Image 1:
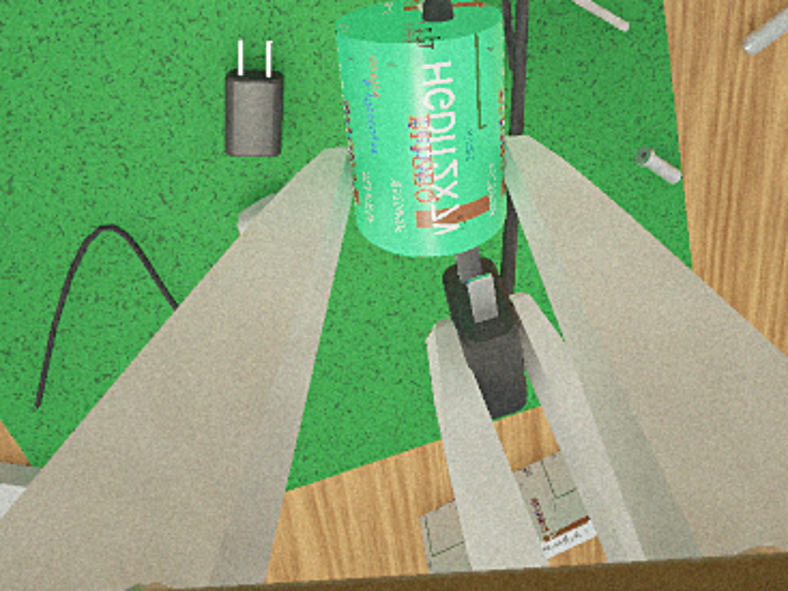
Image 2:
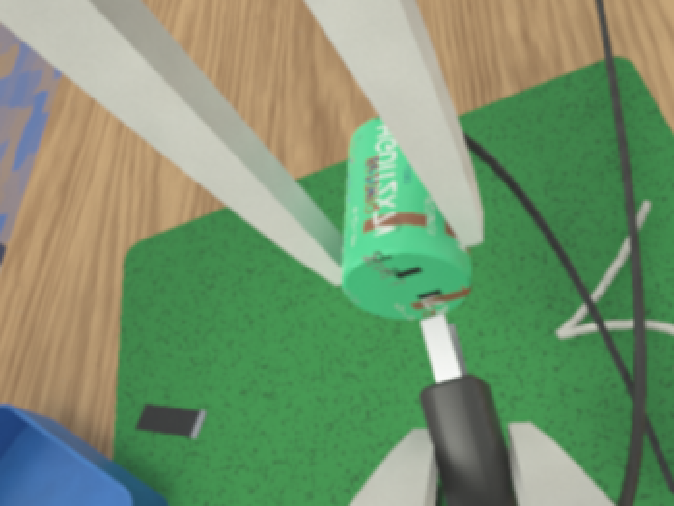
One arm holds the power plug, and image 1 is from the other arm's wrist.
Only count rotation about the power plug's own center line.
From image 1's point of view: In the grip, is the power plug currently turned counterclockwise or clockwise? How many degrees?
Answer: clockwise, 10°
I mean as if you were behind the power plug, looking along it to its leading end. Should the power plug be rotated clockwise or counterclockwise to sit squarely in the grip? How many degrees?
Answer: clockwise, 10°
